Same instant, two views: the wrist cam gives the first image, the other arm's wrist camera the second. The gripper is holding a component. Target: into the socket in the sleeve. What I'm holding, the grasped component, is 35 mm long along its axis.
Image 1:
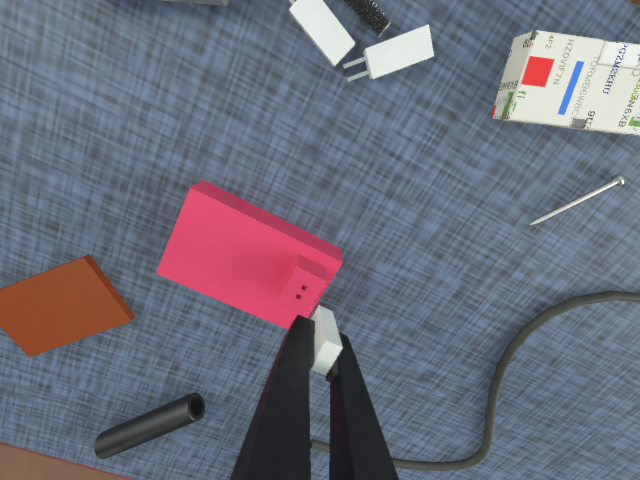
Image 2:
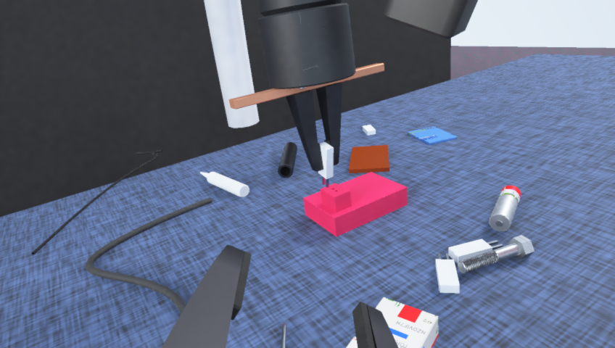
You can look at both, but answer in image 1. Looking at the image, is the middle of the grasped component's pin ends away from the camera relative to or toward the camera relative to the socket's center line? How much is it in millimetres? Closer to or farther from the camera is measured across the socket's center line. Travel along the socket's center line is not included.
4.0 mm away
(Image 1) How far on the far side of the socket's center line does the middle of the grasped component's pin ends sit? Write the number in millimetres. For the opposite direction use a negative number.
4.0
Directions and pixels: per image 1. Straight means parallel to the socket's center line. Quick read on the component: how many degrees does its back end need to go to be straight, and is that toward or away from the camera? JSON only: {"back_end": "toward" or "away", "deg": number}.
{"back_end": "away", "deg": 9.2}
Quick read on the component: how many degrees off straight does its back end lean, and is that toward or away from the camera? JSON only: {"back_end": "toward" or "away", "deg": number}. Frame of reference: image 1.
{"back_end": "toward", "deg": 9.2}
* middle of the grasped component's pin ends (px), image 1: (317, 308)
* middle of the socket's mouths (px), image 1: (301, 292)
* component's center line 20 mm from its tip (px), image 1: (321, 333)
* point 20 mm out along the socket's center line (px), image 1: (299, 321)
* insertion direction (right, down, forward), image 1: [-0.02, -0.38, 0.92]
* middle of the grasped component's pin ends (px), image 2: (325, 185)
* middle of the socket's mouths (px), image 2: (335, 189)
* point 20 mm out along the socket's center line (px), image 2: (332, 166)
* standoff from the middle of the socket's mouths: 5.9 mm
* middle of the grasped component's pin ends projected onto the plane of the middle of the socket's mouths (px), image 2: (326, 192)
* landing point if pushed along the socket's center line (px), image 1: (316, 300)
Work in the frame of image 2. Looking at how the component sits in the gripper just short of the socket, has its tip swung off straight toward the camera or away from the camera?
Its tip has swung 7.8° away from the camera.
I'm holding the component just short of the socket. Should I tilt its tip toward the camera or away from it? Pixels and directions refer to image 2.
Toward the camera.
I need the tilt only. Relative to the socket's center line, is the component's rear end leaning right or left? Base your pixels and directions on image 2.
right
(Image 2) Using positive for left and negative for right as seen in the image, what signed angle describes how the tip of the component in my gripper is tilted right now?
6.0°
